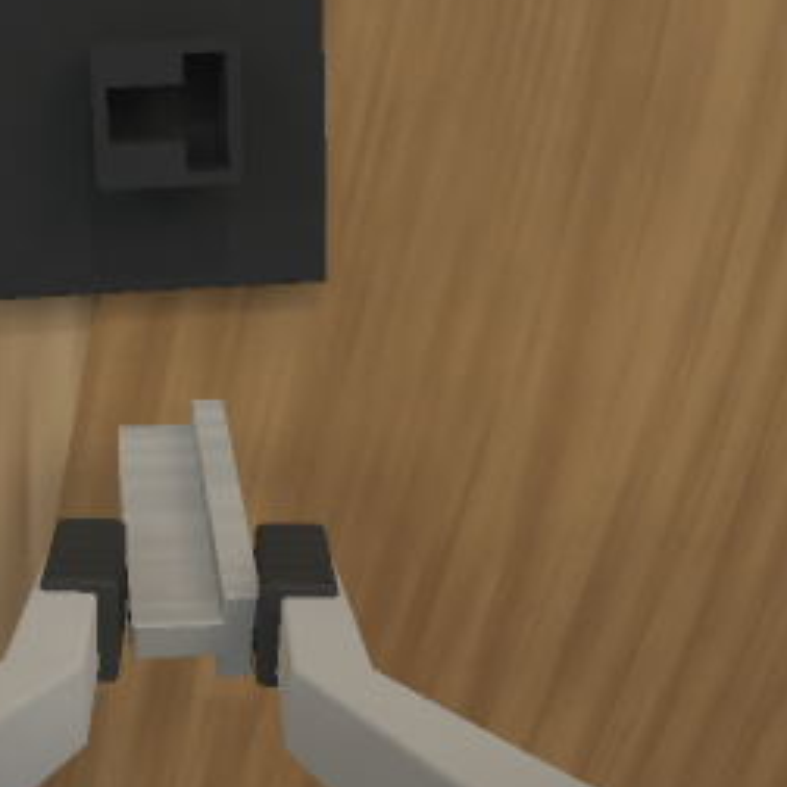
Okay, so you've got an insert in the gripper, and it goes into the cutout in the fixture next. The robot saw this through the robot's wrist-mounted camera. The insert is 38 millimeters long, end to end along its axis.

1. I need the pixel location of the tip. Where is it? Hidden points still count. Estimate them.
[168, 440]
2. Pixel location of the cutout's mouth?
[167, 113]
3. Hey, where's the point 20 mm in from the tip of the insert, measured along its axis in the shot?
[180, 537]
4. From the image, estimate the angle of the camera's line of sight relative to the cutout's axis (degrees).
5°
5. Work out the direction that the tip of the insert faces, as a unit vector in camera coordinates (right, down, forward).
[-0.09, -0.55, 0.83]
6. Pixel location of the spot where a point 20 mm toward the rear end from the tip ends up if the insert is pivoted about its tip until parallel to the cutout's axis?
[179, 499]
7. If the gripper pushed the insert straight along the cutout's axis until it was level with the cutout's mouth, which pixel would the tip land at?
[167, 435]
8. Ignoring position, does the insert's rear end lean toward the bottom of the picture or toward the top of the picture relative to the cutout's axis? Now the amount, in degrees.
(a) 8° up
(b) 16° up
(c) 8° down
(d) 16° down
d
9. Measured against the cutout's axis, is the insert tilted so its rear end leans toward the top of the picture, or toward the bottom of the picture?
down
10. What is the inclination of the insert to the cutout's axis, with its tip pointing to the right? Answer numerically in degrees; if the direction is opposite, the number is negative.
-1
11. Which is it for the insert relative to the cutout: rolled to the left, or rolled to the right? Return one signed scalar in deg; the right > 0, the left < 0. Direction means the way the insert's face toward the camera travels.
3
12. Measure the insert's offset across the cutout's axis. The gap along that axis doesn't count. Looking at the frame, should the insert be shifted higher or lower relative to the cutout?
Higher
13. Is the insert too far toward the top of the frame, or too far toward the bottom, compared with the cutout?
Too far toward the bottom
